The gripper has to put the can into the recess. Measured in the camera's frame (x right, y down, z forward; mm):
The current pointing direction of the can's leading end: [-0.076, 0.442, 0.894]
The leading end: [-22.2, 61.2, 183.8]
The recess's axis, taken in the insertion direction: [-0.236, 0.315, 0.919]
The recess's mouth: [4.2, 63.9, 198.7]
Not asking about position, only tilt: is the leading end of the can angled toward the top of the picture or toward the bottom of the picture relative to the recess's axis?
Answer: down
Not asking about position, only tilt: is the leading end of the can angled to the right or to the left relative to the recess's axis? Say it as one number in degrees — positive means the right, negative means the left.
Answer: 9
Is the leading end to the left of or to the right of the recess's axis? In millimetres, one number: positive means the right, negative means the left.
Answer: -29.2
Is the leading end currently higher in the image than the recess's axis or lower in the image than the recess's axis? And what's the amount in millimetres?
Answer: lower, 2.2 mm
